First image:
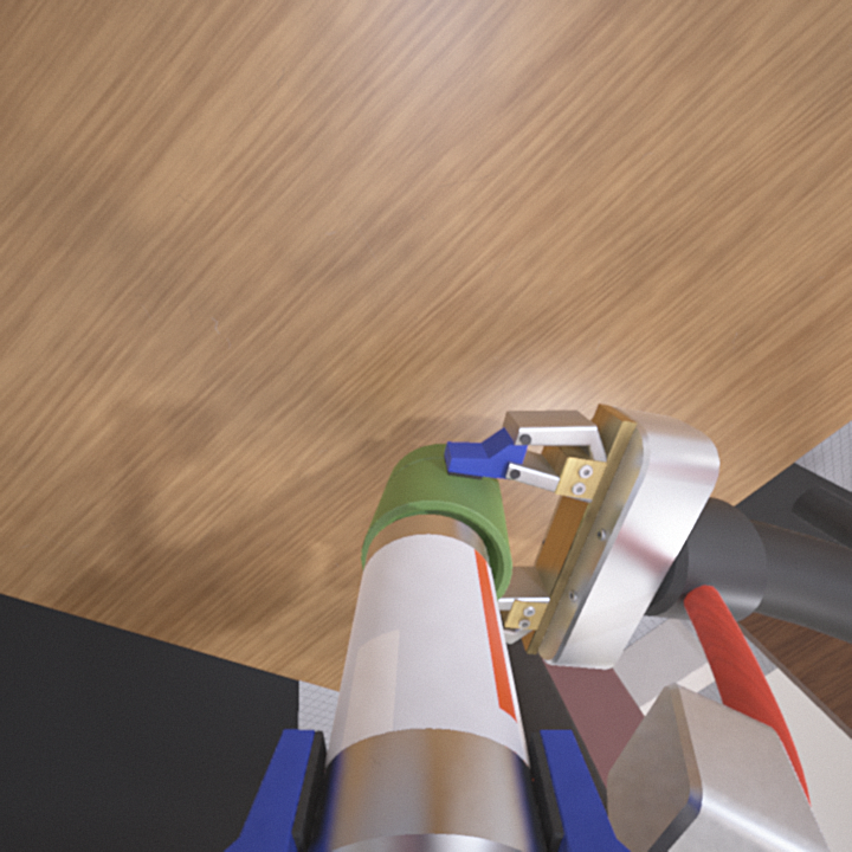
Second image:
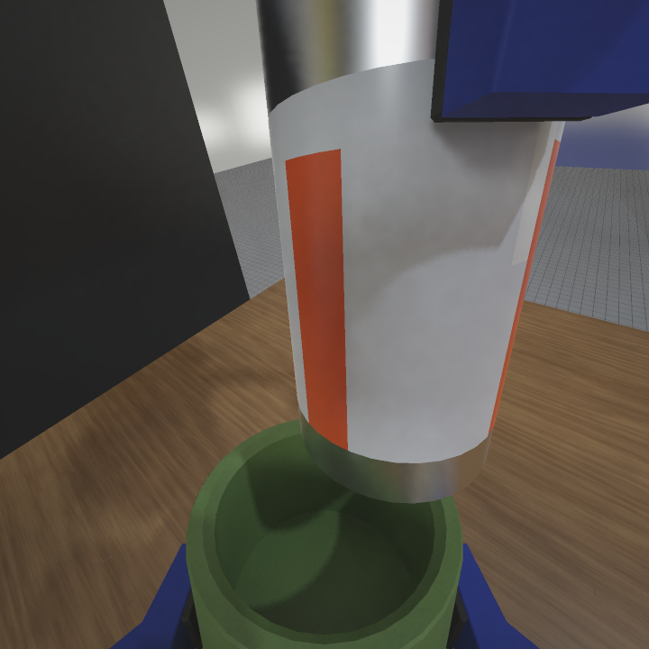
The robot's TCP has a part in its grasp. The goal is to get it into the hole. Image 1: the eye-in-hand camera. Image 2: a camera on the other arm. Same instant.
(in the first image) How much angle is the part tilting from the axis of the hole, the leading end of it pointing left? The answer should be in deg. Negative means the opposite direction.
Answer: 6
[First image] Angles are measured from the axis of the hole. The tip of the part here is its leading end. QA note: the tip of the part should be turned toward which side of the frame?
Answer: Right
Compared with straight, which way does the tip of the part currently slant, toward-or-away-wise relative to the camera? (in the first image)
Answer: Toward the camera
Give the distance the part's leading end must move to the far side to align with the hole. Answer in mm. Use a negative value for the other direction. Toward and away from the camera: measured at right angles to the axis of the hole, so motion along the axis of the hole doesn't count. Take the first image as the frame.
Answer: 15.0
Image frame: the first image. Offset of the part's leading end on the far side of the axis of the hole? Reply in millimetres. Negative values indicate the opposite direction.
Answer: -15.0
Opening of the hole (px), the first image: (435, 566)
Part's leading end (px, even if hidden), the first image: (427, 559)
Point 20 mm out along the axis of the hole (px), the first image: (430, 608)
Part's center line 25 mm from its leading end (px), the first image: (427, 627)
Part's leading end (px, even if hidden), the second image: (388, 425)
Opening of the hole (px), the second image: (324, 491)
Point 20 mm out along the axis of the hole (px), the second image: (324, 415)
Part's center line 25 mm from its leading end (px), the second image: (392, 326)
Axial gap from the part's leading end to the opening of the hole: 14.1 mm
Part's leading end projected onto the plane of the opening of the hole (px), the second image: (384, 475)
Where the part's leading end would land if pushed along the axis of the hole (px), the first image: (431, 532)
